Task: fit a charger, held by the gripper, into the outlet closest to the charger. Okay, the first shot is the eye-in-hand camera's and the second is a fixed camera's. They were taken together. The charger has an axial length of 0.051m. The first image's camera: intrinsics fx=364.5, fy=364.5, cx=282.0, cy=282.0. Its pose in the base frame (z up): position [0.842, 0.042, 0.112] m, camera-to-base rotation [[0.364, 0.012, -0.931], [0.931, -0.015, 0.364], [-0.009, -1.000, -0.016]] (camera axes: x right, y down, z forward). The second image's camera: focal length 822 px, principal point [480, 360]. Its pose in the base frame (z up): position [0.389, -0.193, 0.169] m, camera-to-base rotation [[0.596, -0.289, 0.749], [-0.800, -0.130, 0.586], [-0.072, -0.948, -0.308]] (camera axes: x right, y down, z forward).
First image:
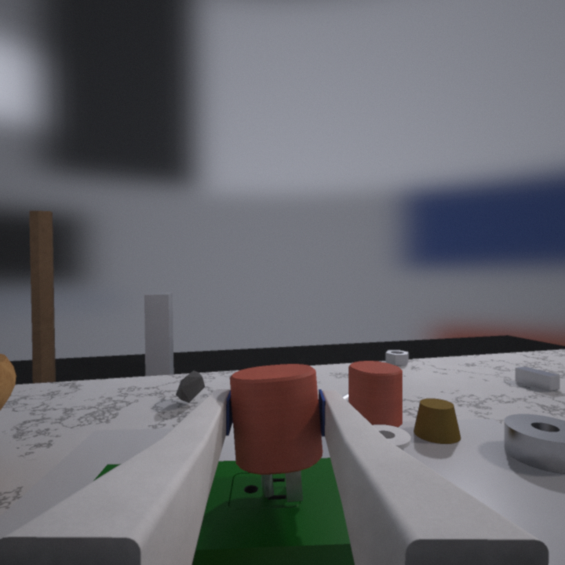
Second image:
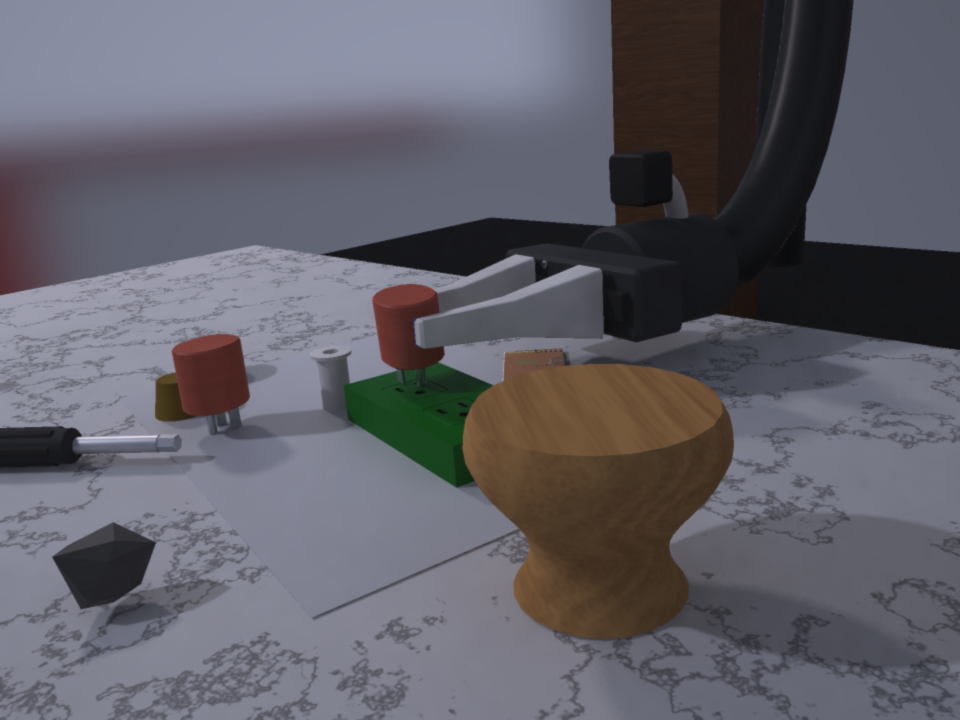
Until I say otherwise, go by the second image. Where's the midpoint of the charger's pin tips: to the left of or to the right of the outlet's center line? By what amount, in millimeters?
1.5 mm right

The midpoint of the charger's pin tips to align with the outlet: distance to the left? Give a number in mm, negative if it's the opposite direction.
1.5

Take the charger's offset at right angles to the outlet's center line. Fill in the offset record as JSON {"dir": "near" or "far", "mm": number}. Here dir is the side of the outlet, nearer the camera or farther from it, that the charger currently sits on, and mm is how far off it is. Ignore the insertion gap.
{"dir": "far", "mm": 9.2}

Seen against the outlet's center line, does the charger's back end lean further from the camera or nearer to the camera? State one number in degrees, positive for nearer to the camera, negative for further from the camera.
6

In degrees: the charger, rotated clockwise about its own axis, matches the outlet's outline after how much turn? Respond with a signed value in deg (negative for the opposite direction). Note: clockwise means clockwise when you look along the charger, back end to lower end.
-2
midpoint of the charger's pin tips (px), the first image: [282, 494]
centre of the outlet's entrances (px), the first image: [264, 488]
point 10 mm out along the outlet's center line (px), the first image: [264, 465]
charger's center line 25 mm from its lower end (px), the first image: [277, 433]
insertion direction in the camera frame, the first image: [0.01, 1.00, 0.02]
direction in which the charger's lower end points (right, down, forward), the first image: [0.08, 1.00, -0.06]
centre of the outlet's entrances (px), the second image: [414, 389]
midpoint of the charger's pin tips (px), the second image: [416, 382]
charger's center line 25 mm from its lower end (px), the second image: [410, 340]
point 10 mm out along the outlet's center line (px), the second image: [412, 371]
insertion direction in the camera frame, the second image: [0.07, 0.95, 0.31]
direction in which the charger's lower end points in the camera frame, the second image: [0.09, 0.91, 0.40]
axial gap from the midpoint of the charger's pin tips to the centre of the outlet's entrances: 0.8 mm
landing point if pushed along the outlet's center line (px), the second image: [416, 383]
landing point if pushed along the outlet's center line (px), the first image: [282, 496]
